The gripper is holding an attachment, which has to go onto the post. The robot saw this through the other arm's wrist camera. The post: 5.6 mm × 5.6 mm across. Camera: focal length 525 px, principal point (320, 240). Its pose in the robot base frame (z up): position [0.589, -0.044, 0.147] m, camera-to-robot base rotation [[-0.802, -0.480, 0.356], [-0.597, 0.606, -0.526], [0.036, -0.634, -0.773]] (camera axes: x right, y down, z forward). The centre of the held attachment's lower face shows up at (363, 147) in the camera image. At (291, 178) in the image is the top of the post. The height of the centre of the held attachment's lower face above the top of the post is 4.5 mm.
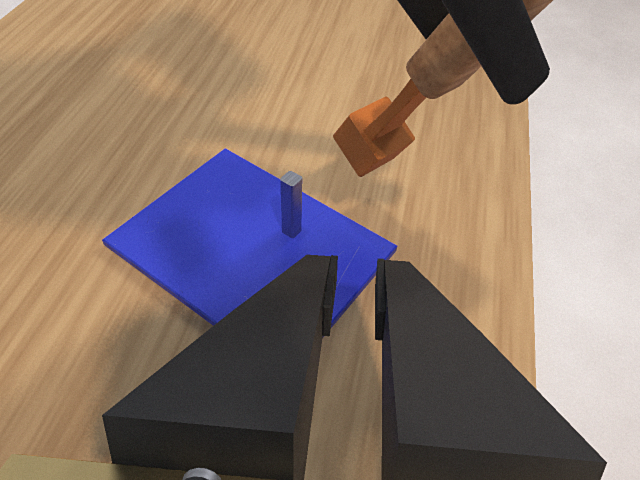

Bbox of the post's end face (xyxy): [278, 169, 303, 187]
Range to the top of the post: 16.8 cm
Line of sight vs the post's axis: 46°
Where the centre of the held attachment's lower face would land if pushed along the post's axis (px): (362, 157)

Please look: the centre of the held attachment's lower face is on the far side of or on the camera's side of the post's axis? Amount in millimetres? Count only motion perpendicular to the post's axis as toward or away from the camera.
12 mm to the far side

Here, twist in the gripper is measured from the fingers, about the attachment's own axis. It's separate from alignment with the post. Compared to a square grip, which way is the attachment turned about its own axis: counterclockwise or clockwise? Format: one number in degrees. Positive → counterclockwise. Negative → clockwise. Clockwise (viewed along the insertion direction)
11

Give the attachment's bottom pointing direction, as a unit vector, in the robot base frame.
[0.46, -0.10, -0.88]

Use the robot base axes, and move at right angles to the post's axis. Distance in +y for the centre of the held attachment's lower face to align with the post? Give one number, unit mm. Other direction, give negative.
23

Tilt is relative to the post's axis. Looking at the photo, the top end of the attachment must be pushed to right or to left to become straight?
left

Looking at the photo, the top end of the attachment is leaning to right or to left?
right

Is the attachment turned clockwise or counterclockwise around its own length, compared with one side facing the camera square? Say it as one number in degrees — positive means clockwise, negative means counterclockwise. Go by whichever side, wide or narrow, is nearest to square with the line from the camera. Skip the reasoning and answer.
15

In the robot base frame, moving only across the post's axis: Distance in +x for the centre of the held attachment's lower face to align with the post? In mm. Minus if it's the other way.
12

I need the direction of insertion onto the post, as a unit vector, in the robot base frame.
[0.00, 0.00, -1.00]

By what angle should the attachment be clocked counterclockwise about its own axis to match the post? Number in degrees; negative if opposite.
14

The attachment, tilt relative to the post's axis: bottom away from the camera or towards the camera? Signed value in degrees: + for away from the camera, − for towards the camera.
21
